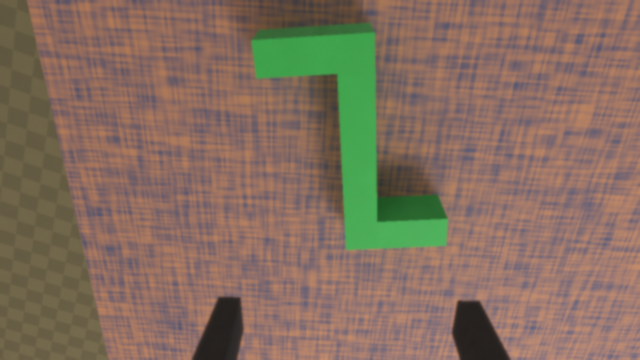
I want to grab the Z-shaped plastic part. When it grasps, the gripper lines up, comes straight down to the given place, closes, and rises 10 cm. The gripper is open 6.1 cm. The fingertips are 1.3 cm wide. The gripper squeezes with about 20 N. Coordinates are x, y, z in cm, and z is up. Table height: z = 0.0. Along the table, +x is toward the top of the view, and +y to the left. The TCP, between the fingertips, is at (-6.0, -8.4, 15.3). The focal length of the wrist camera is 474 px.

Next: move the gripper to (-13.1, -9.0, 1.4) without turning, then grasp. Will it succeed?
No.

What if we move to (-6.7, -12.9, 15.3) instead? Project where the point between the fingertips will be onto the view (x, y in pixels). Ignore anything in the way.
(499, 337)

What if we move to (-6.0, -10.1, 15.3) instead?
(408, 316)
